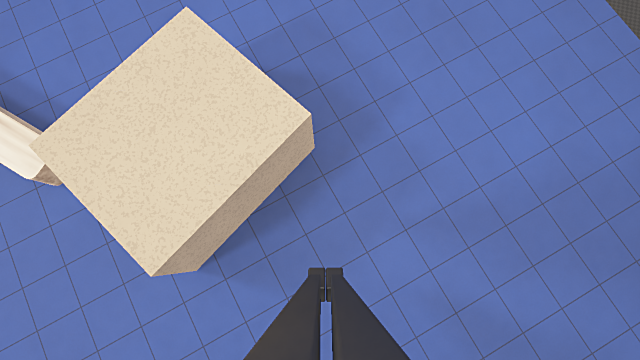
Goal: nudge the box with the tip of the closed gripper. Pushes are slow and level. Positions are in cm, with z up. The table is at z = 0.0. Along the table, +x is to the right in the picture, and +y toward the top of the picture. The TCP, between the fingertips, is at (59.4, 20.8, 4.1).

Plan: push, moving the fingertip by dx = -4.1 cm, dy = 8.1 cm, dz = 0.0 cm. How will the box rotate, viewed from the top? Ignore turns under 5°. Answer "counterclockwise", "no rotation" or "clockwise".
counterclockwise
